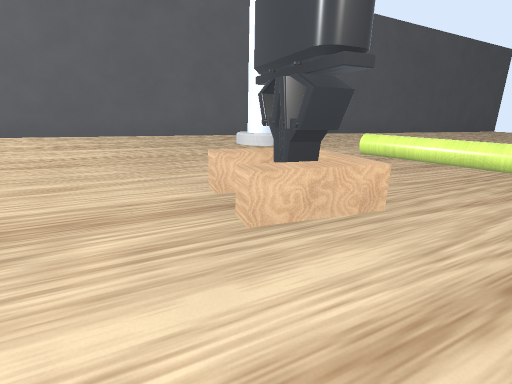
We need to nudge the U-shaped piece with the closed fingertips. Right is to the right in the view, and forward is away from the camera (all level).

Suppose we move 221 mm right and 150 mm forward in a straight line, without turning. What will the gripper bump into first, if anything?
The U-shaped piece
